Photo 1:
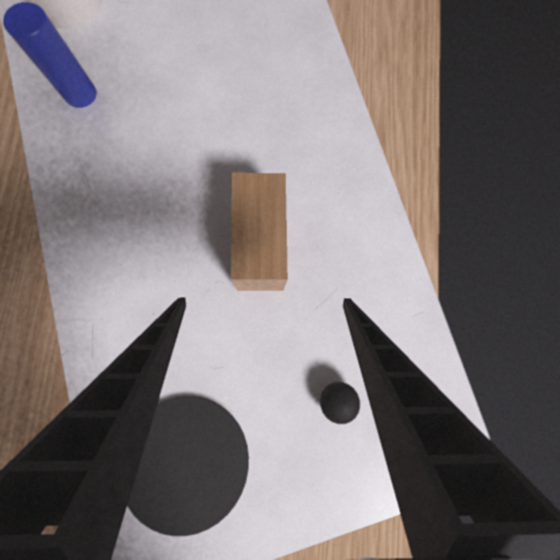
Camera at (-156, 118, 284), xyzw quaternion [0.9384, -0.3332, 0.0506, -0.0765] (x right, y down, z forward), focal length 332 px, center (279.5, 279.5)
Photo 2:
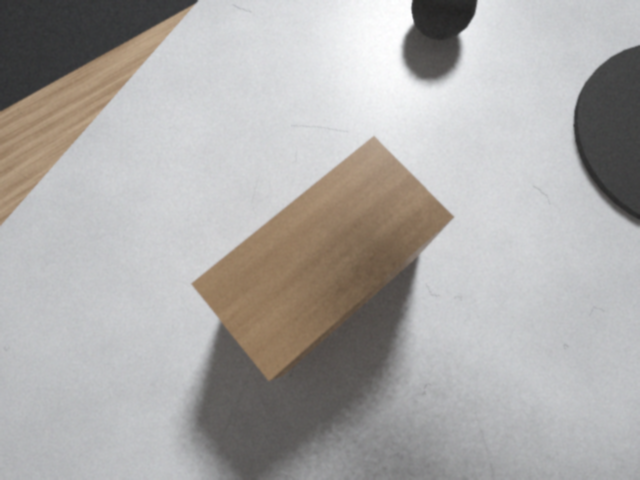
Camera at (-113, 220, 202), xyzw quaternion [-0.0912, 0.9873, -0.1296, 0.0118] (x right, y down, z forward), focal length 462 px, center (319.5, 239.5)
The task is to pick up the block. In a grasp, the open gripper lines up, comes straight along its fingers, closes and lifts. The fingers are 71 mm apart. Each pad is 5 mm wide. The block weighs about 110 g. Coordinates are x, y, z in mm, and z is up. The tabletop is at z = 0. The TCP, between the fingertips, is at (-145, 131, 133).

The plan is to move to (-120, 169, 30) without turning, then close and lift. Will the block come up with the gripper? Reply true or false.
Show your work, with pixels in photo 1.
Open fingertips: (214, 257) and (304, 258)
Their height above the table: 30 mm
Way in: clear.
The fingers overlap it by 33 mm from their tips.
Width at the pads: 39 mm
Once gripped, the pads press on it head-on.
Weight: about 110 g
Center of mass: (259, 236)
The pads can hold that.
Answer: true

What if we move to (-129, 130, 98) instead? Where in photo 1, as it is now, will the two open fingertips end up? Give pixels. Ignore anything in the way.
(225, 291) and (351, 292)

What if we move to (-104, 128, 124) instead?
(262, 254) and (403, 256)

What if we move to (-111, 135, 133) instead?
(241, 248) and (391, 250)

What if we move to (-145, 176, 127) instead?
(132, 230) and (280, 232)

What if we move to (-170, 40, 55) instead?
(268, 449) and (377, 447)

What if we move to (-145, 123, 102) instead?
(208, 319) and (339, 320)

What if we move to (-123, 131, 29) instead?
(241, 298) and (333, 298)

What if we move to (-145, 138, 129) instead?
(178, 289) and (330, 290)
